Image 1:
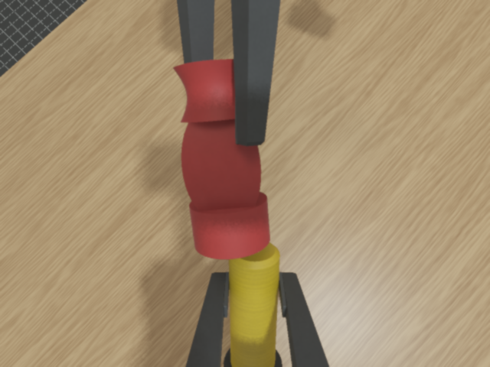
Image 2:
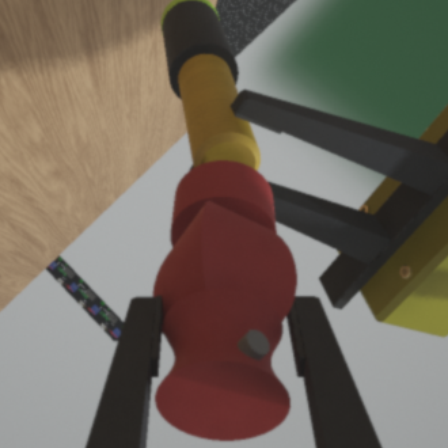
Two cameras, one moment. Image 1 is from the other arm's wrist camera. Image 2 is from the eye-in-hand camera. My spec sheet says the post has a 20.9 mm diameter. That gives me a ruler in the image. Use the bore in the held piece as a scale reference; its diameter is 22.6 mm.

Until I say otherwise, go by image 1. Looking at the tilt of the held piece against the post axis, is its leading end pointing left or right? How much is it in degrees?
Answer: Right, 5°
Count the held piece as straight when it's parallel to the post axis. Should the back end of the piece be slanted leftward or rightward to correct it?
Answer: It should be slanted rightward.
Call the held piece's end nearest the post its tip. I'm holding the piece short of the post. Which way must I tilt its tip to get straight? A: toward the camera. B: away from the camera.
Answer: B
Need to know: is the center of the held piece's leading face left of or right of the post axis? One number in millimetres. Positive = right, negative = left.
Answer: -8.6
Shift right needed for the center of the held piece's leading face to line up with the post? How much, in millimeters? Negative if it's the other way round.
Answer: 8.6
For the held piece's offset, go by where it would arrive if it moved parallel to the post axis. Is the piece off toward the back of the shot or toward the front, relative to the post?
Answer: Toward the front
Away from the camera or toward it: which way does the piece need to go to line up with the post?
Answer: away
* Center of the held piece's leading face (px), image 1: (232, 241)
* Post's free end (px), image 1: (254, 249)
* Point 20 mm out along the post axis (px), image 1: (254, 204)
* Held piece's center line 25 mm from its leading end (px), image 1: (226, 179)
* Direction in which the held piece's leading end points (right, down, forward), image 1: [0.09, 0.97, 0.24]
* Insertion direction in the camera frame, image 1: [0.00, 0.93, 0.36]
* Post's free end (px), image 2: (228, 165)
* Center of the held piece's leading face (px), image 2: (223, 199)
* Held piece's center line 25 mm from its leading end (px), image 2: (223, 259)
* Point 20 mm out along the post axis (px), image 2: (239, 207)
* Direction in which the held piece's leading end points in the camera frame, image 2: [0.06, -0.53, 0.85]
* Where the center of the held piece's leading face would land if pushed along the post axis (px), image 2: (221, 189)
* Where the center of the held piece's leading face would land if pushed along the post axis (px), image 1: (232, 252)
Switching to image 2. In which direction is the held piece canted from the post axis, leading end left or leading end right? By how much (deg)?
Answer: Right, 9°
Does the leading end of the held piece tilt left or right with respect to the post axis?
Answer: Right
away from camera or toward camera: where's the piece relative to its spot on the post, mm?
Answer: away from camera, 8.0 mm
